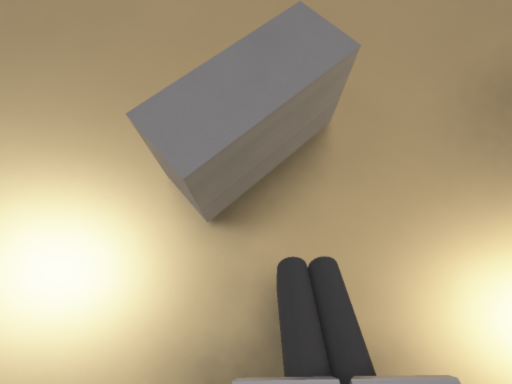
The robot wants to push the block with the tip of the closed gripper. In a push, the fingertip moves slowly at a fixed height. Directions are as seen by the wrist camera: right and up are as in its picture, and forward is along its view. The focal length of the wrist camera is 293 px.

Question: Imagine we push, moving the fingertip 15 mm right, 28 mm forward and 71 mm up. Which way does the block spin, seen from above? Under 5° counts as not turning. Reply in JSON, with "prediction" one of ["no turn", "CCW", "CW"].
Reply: {"prediction": "CCW"}

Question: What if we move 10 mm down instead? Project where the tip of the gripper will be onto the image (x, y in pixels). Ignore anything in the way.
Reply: (305, 303)

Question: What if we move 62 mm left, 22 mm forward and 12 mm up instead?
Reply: (136, 228)

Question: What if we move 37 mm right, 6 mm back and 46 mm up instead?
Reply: (432, 122)

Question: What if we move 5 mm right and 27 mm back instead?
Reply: (348, 306)

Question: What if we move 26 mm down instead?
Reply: (305, 356)

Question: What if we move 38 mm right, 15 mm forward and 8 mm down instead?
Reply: (403, 284)
